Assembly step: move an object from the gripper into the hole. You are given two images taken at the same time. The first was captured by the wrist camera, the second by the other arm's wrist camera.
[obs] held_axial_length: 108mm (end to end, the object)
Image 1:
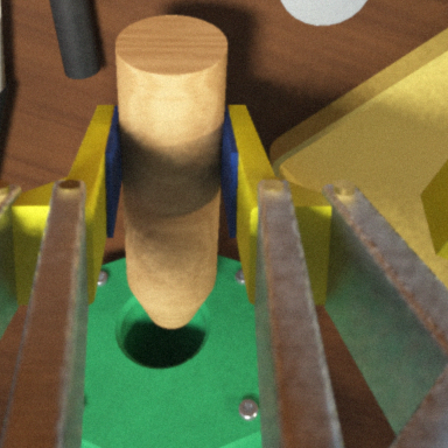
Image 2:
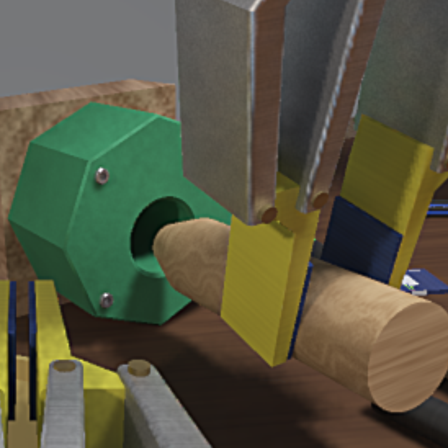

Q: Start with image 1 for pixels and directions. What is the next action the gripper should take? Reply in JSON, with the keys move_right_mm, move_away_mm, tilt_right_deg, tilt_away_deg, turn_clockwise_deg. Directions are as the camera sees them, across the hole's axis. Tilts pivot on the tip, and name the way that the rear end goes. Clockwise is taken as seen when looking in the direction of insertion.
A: {"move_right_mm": -3.8, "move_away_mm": 1.6, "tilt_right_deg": -5, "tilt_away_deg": 3, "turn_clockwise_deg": 0}
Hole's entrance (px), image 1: (162, 324)
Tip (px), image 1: (171, 306)
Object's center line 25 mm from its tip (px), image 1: (171, 257)
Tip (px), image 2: (171, 244)
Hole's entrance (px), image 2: (163, 237)
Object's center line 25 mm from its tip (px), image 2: (210, 263)
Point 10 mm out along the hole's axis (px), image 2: (179, 244)
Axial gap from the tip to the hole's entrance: 10.2 mm
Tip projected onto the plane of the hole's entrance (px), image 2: (155, 237)
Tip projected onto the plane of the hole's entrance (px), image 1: (174, 326)
